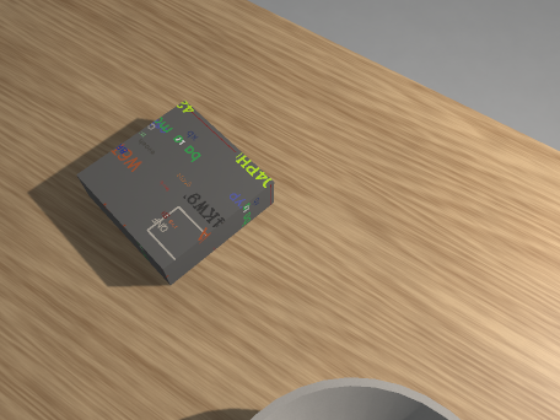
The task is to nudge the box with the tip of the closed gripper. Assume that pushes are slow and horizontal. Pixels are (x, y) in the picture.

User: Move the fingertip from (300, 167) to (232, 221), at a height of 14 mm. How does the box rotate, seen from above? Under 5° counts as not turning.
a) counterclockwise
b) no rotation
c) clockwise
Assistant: c
